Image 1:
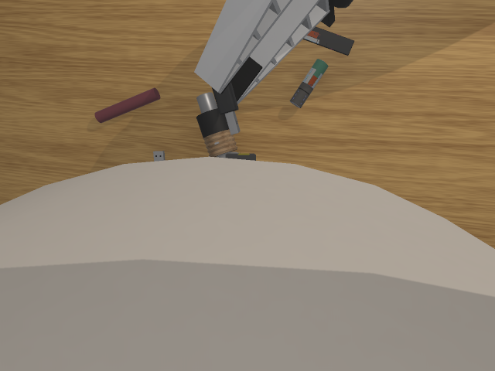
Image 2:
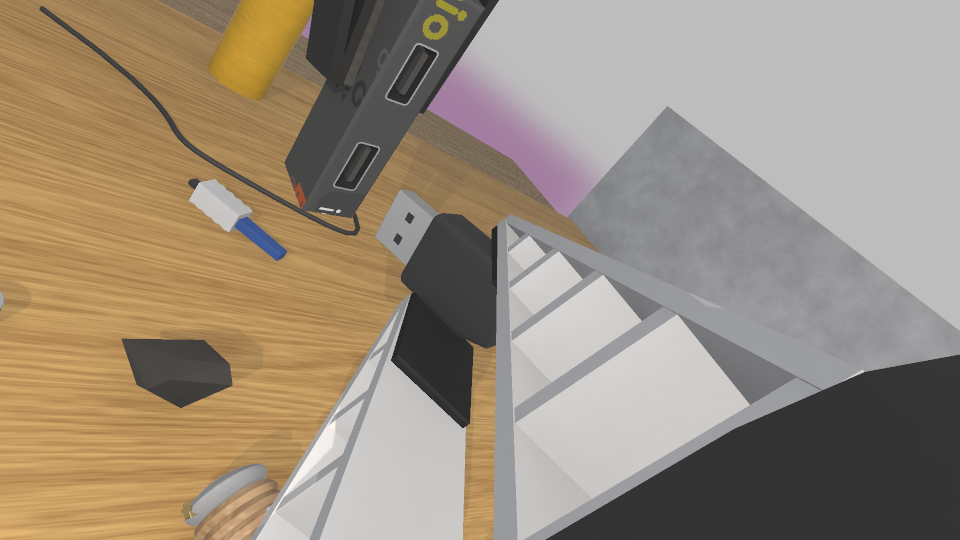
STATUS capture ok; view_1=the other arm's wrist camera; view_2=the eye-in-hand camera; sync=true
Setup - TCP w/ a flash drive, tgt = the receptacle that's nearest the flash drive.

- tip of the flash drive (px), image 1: (235, 133)
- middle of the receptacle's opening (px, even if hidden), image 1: (242, 158)
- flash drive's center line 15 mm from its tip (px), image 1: (228, 107)
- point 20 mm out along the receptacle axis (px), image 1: (242, 123)
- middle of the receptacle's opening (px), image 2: (356, 167)
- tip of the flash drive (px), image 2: (393, 213)
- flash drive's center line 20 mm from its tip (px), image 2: (456, 270)
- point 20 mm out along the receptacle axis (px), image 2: (385, 231)
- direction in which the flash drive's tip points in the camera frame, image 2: [-0.69, -0.61, 0.39]
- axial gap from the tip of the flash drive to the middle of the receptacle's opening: 14 mm
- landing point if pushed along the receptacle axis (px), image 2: (372, 169)
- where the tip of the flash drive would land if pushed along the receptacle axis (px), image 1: (235, 158)
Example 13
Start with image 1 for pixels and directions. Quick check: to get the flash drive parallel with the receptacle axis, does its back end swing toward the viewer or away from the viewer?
away
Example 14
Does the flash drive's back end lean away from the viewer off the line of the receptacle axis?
no
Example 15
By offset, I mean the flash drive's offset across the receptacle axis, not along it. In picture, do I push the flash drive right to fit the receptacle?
Yes
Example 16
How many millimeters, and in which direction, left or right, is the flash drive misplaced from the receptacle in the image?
4 mm, left
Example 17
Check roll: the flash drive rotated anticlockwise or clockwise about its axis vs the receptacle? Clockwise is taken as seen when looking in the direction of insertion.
clockwise
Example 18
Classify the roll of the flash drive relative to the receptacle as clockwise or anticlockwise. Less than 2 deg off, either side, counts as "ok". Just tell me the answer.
clockwise
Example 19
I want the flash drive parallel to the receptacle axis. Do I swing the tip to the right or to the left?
left
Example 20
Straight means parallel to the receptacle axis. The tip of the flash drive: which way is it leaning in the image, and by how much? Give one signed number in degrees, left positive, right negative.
-16°
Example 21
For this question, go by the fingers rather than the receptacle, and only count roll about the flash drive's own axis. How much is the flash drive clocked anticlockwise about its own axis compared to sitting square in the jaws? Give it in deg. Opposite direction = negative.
11
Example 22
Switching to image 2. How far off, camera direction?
3 mm too far from the camera.
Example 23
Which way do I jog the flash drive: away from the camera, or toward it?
toward
